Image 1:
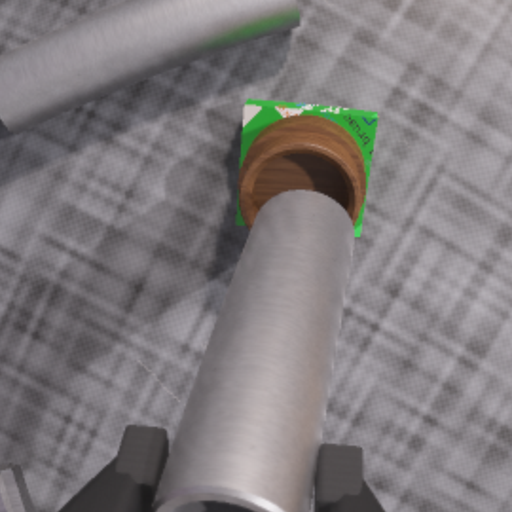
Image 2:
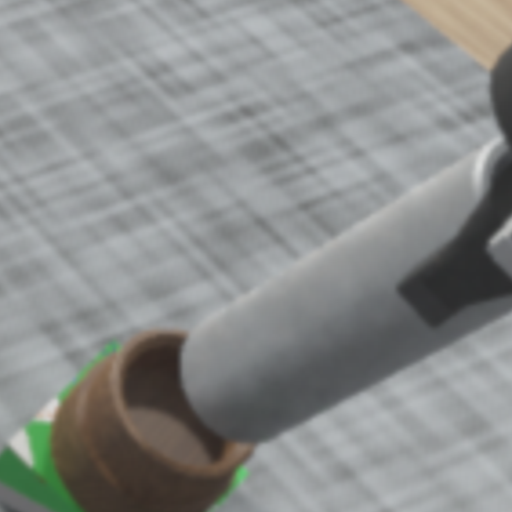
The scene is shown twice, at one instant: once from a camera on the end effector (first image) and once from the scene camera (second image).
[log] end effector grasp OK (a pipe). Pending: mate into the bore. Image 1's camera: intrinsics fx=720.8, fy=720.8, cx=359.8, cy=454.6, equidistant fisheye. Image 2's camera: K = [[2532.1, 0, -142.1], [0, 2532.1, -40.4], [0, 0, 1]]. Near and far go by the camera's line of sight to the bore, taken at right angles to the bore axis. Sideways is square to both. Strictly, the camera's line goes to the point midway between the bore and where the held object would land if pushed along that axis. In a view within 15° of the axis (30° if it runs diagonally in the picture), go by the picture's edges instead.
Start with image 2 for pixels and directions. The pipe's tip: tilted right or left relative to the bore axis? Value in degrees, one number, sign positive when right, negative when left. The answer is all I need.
-9
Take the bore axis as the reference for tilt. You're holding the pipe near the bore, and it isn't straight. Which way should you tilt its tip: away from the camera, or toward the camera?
toward
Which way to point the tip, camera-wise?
Toward the camera.
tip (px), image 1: [303, 234]
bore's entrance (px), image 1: [299, 201]
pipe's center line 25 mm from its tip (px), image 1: [290, 282]
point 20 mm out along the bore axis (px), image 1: [296, 225]
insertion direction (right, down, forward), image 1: [-0.02, -0.65, 0.76]
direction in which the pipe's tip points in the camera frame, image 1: [0.08, -0.75, 0.66]
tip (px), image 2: [239, 379]
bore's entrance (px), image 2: [187, 400]
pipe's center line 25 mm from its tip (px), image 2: [300, 344]
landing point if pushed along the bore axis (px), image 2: [208, 410]
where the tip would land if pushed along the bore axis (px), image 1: [306, 216]
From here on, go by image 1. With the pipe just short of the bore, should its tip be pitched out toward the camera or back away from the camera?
Back away from the camera
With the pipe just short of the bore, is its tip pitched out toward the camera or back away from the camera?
Out toward the camera
